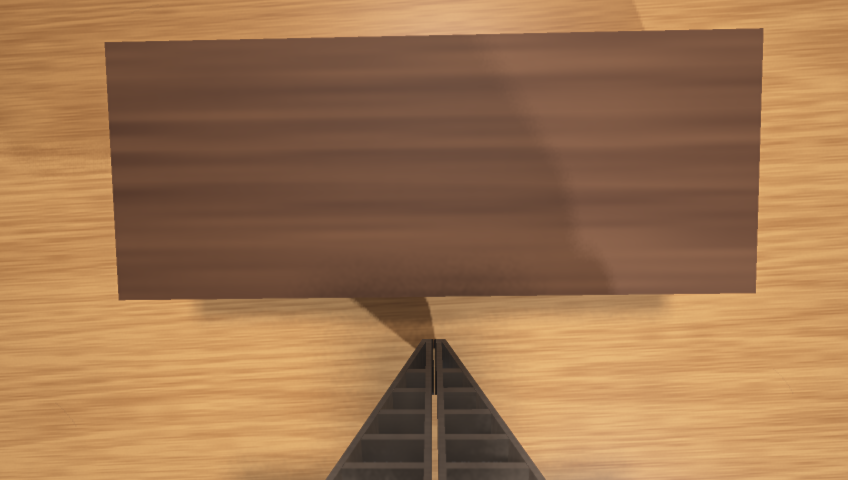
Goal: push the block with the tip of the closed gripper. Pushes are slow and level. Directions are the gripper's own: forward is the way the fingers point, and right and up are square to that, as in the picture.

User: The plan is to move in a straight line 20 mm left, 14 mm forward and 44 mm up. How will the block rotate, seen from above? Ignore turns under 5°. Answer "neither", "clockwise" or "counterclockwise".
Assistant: clockwise

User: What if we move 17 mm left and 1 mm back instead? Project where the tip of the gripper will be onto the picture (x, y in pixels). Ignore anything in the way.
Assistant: (380, 354)

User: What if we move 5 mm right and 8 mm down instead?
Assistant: (449, 373)

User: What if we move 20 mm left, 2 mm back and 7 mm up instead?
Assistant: (370, 337)

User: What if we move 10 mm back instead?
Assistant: (434, 371)
